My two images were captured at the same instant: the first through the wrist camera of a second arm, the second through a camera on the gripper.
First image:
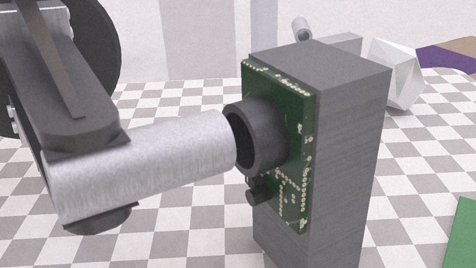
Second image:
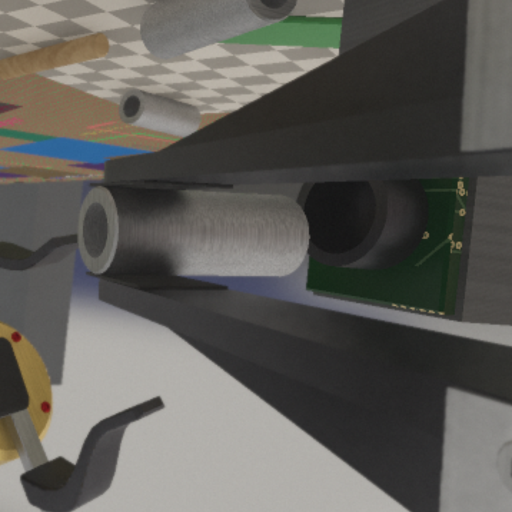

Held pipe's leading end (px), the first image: x=219, y=140
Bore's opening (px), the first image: x=238, y=141
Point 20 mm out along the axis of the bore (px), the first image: x=185, y=159
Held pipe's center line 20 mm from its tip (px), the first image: x=158, y=157
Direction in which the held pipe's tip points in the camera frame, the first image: [0.85, -0.24, 0.47]
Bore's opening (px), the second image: x=337, y=211
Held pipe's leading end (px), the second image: x=277, y=235
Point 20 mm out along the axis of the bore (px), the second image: x=268, y=202
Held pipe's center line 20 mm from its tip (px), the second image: x=206, y=233
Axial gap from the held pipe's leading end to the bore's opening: 10.5 mm
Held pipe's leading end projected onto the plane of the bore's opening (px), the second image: x=312, y=239
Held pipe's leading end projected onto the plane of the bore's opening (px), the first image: x=248, y=130

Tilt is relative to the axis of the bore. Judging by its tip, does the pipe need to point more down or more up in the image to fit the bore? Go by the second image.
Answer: down

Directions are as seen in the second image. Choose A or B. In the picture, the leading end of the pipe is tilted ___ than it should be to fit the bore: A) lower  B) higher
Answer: B

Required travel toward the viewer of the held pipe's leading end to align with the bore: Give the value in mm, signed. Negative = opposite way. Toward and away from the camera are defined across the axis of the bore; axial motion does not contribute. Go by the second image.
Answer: 6.1

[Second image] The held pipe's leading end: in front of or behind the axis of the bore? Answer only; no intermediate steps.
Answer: Behind

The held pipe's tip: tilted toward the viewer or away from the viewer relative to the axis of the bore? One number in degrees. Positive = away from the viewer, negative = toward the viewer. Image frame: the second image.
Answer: -1

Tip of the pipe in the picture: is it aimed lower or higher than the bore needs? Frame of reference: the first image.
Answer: lower

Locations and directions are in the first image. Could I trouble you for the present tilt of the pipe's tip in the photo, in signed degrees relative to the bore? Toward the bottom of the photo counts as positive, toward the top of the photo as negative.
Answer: +2°

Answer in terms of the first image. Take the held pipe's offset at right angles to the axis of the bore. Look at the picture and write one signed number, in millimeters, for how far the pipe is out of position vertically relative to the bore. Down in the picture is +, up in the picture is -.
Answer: -2.2 mm

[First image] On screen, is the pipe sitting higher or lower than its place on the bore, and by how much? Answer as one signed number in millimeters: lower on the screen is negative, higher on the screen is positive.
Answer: +2.2 mm

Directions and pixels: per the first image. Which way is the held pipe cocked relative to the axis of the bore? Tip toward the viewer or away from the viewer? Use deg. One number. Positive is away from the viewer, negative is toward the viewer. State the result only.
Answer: 3

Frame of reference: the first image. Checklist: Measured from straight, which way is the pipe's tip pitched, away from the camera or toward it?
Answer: The tip is pitched 3° away from the camera.
